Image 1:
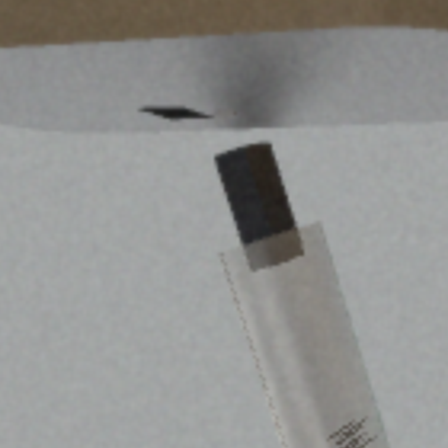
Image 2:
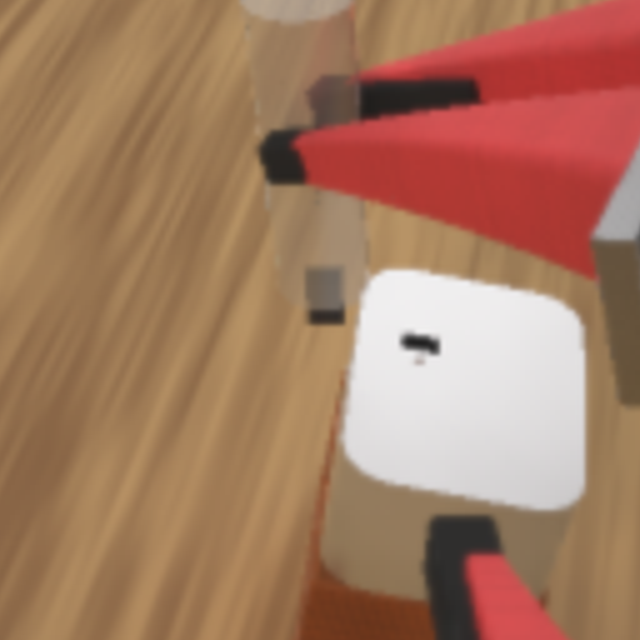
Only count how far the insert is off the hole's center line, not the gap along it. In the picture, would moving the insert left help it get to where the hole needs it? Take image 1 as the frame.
Yes
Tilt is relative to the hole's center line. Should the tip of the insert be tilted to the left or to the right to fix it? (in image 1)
The tip should be tilted to the right.
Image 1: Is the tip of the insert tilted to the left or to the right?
The tip is tilted to the left.
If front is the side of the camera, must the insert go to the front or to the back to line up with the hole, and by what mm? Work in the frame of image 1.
To the front, 16 mm.
